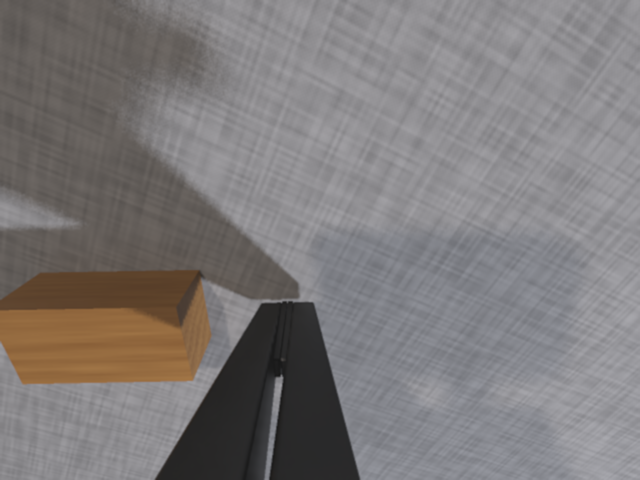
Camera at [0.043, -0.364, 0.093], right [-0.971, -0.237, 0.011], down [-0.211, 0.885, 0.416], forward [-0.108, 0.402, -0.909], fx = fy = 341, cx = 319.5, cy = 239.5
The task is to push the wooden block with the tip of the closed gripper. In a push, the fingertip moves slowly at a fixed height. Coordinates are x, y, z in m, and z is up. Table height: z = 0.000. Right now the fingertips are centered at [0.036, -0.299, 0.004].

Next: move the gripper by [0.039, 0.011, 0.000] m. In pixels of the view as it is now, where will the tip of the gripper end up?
[159, 312]

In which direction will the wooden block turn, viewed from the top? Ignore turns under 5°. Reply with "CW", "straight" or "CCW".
straight
